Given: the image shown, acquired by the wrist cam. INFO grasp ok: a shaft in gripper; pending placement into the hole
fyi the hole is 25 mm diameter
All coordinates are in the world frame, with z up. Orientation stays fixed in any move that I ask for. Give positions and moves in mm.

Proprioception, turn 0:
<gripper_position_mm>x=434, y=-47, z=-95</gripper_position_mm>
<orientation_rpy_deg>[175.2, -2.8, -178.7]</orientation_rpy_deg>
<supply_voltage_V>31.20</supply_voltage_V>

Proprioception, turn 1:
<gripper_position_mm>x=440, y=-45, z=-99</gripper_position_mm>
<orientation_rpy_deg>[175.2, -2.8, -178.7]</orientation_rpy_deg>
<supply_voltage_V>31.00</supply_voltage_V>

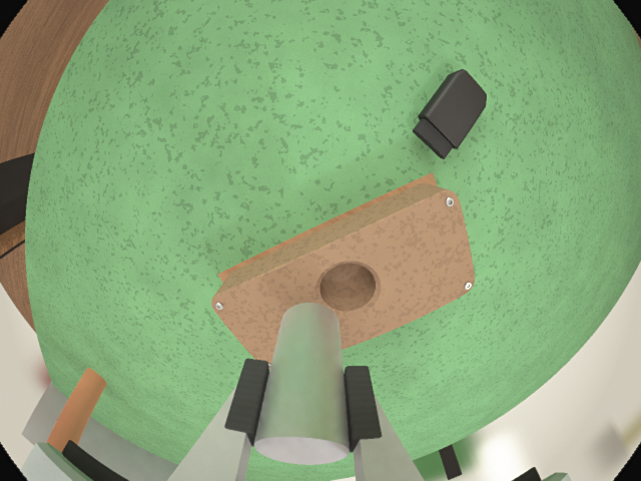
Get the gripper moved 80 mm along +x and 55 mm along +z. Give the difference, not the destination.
x=80, y=0, z=55

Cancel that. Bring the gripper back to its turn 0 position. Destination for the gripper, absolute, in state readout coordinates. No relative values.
x=434, y=-47, z=-95
